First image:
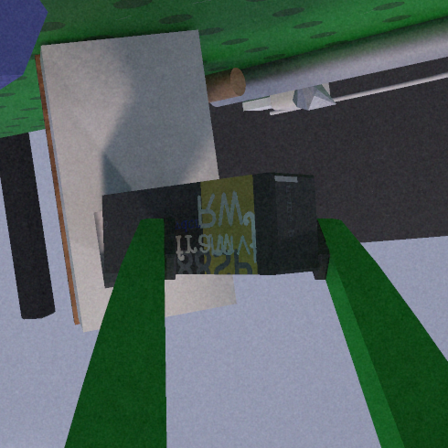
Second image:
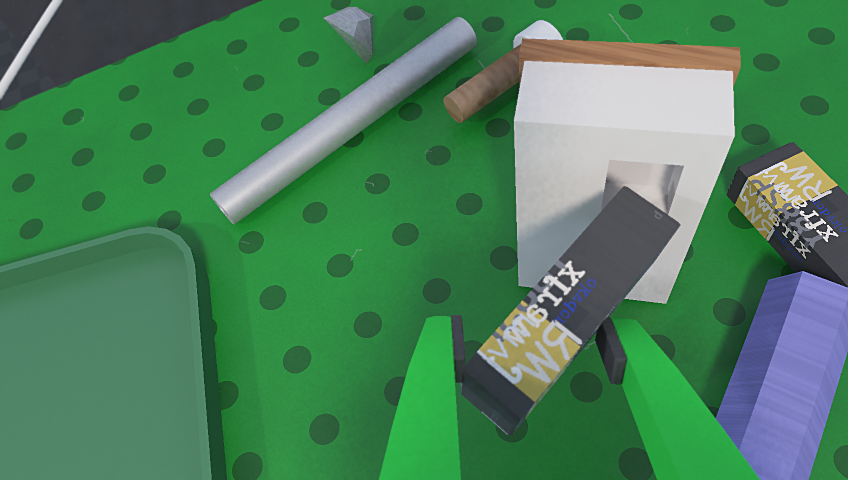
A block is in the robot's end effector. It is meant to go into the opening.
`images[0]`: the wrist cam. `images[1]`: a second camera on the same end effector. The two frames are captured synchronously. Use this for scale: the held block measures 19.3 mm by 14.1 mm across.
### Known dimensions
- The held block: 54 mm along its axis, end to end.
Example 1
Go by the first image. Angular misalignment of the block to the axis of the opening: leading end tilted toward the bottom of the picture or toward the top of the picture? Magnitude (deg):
Down, 5 degrees
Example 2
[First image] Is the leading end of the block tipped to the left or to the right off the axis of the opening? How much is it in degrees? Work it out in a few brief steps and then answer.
Leading end at (123, 233)
50 mm back along its center line: (281, 223)
If it were straight, that would be at (163, 250)
The difference has a component of 129.3 px to the right
At about 5.09 px/mm, that's 129.3 / 5.09 = 25.4 mm
Its rear end leans asin(25.4 / 50) = 31° that way, so its leading end points to the left
Answer: Left, 31 degrees
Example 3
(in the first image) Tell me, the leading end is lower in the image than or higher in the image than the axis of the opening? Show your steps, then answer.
Leading end at (123, 233), opening at (127, 245)
Gap along the axis ≈ 6.1 mm
Pushed straight in, it lands at (120, 232)
Its miss has a component of 13.8 px toward the top of the picture
Scale that way ≈ 3.78 px/mm
Offset = 13.8 / 3.78 = 3.7 mm
Answer: Higher
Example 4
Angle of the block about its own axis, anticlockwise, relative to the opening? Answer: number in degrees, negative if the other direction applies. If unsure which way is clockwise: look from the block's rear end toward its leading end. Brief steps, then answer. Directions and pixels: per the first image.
Across its leading end, its midline runs from (122, 198) to (125, 268)
Matched to the opening, that would run from (118, 199) to (128, 268)
So it's rolled about 8° clockwise
Answer: -8
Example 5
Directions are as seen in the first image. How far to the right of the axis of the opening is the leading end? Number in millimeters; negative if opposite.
-1.8
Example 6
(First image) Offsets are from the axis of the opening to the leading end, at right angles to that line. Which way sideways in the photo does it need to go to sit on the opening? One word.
right
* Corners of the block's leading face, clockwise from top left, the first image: (102, 198), (141, 199), (144, 267), (105, 270)
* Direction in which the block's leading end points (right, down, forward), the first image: [-0.66, 0.08, 0.74]
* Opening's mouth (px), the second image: (639, 190)
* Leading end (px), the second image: (641, 223)
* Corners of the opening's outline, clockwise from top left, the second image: (609, 159), (684, 165), (667, 217), (600, 211)
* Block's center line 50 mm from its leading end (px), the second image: (498, 391)
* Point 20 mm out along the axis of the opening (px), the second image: (635, 268)
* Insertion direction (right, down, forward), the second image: [0.20, -0.85, 0.48]
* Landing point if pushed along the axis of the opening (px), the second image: (643, 200)
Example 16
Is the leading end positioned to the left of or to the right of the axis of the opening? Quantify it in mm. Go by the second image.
Right, 0.9 mm
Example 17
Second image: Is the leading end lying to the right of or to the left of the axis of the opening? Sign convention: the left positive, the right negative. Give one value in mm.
-0.9
